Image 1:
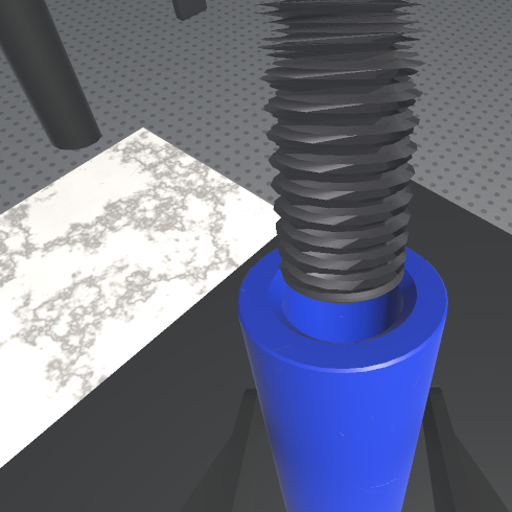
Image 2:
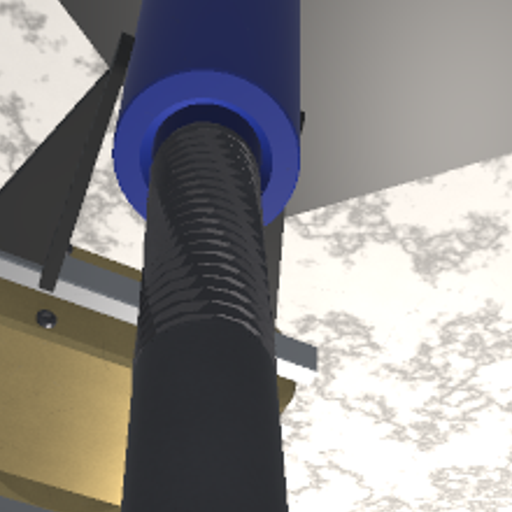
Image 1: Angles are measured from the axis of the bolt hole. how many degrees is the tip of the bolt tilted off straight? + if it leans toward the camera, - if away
+9°
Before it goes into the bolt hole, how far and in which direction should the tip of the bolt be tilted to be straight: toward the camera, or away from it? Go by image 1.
9° away from the camera
